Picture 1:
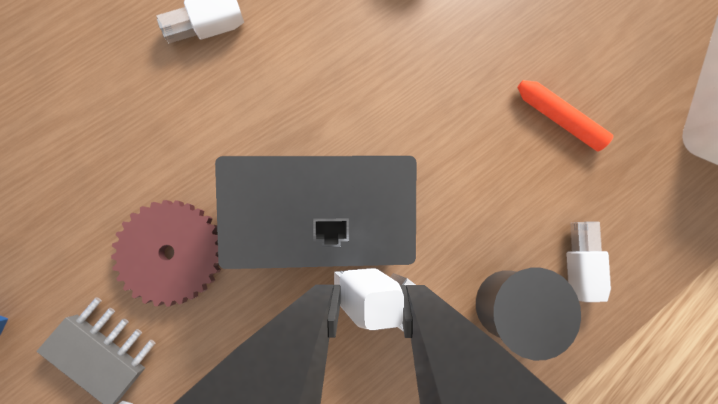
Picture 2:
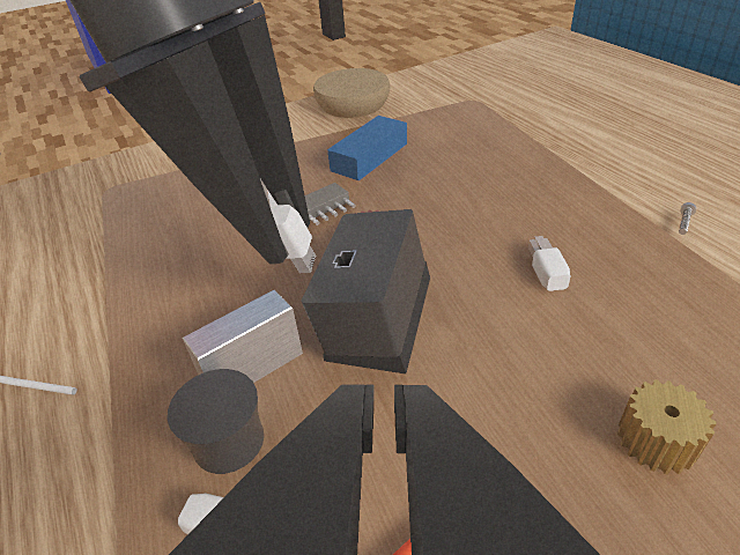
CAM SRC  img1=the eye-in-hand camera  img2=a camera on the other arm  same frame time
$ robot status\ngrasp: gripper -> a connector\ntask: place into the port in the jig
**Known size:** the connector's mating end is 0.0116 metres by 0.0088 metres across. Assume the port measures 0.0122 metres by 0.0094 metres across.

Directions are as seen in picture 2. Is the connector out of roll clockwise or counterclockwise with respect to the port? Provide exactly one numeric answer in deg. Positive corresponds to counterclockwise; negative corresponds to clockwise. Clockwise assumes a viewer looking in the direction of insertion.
0.0

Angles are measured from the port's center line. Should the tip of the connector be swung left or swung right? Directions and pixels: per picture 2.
It should be swung left.

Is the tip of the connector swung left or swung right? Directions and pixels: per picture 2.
It's swung right.

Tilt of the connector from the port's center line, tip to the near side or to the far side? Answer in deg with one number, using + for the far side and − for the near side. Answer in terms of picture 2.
11.5

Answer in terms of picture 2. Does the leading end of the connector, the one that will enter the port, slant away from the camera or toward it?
away

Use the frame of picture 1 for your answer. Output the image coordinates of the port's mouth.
[331, 230]

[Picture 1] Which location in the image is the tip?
[348, 278]

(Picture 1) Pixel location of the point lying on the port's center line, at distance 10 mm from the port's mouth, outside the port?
[331, 234]

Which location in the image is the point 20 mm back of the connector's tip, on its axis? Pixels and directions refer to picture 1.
[364, 292]

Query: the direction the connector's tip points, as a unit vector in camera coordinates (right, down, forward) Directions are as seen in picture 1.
[-0.31, -0.07, 0.95]

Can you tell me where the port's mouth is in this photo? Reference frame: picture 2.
[345, 258]

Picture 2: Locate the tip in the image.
[308, 264]

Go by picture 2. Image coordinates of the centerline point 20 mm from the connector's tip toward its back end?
[293, 240]

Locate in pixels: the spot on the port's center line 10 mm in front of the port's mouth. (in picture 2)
[340, 244]

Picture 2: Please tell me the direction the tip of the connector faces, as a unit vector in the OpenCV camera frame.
[0.29, 0.59, 0.75]

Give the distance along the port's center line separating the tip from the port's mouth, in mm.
2.4

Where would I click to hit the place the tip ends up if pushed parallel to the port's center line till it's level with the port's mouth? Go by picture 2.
[309, 268]

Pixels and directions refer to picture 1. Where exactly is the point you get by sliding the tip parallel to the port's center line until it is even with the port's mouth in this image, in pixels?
[348, 277]
